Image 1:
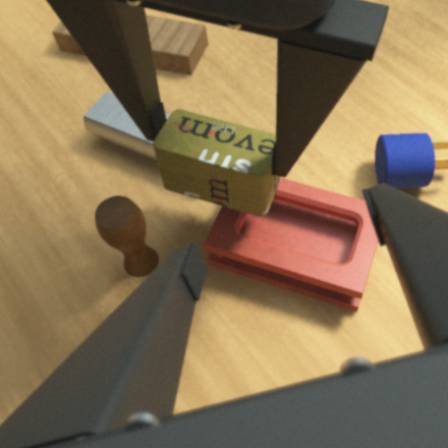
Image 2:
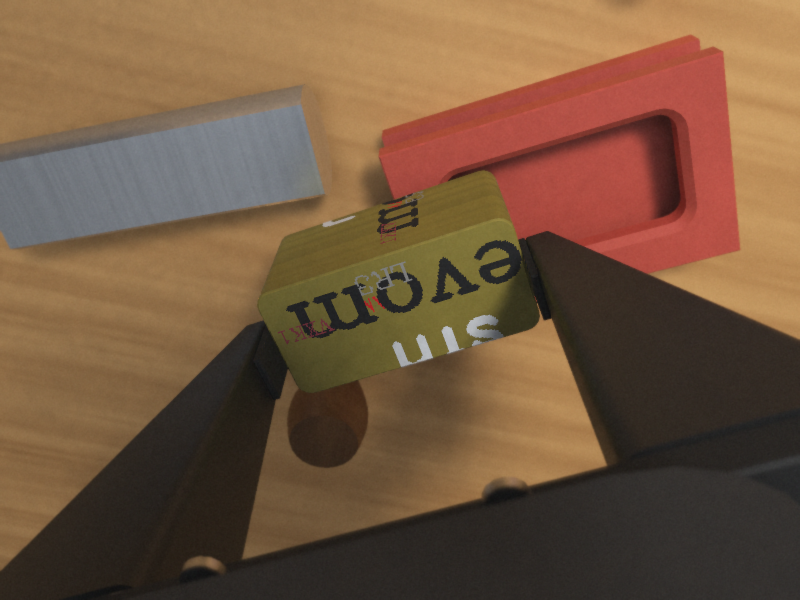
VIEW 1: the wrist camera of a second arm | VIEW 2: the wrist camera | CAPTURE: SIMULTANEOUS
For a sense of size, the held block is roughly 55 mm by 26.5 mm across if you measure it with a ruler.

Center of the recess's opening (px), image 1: (299, 223)
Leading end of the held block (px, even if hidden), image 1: (222, 183)
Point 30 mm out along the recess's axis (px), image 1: (300, 188)
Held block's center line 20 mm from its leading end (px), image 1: (219, 157)
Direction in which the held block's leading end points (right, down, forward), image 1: [-0.04, 0.54, 0.84]
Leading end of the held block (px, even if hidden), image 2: (399, 251)
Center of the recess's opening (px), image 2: (566, 201)
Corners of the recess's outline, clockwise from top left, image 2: (440, 181), (677, 111), (690, 221), (470, 280)
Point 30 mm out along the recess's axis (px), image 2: (592, 255)
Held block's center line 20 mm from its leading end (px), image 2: (399, 287)
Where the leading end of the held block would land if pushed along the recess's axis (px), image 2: (400, 233)
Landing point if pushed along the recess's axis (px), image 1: (224, 195)

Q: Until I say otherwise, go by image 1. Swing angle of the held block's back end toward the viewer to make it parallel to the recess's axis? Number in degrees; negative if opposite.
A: 1

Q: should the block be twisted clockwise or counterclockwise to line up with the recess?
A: clockwise

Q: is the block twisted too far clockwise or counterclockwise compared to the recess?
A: counterclockwise

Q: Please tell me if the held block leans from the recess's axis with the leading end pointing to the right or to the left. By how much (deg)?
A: 3° left

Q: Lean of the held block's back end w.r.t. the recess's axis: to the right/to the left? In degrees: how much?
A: 3° right

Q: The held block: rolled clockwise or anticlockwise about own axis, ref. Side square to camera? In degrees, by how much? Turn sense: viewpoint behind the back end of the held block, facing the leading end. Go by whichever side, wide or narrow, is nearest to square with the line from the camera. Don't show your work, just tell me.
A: 26° clockwise

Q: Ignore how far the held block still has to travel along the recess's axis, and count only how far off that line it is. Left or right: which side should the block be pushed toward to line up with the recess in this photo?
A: right

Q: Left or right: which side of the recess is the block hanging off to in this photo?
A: left

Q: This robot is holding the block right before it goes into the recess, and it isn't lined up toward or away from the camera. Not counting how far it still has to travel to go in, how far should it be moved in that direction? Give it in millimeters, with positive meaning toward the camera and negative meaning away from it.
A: +21.0 mm

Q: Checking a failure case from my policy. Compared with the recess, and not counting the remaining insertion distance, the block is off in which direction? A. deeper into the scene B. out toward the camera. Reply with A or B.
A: A

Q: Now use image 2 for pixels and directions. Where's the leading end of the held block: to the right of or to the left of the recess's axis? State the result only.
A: Left

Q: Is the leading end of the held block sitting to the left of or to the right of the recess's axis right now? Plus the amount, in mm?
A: 42.9 mm left
